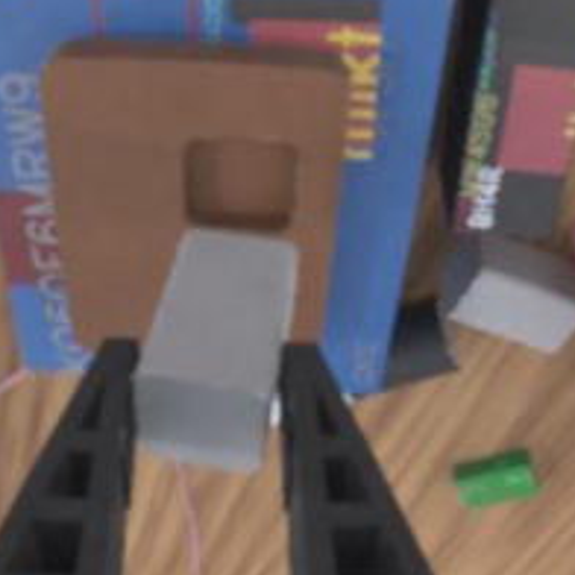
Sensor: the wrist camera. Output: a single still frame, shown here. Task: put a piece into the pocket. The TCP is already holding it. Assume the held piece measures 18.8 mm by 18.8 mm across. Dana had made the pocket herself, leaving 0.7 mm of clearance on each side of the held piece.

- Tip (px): (238, 278)
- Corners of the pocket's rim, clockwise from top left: (186, 138), (301, 145), (293, 235), (187, 228)
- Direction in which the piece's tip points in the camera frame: [0.17, -0.72, 0.67]
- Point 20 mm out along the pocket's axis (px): (233, 258)
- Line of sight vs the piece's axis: 42 deg

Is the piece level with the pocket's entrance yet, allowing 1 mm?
No
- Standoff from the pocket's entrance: 20.9 mm
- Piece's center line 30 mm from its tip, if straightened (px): (223, 416)
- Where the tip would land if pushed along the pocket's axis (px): (247, 203)
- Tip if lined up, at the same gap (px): (232, 261)

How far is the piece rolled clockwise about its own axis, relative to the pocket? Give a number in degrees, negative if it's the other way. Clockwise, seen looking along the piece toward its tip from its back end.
1

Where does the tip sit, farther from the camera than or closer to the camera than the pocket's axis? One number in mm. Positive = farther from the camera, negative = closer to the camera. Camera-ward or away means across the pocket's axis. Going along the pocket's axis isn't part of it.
3.4

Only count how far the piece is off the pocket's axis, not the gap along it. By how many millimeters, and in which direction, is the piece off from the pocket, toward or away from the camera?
3.4 mm away from the camera

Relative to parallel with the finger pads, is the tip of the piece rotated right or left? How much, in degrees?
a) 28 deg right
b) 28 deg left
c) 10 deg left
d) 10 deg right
d

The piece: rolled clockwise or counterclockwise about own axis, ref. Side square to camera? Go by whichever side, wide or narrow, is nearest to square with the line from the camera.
Counterclockwise

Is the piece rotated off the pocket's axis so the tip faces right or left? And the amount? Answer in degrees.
Right, 6 deg

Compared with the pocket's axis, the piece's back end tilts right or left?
Left
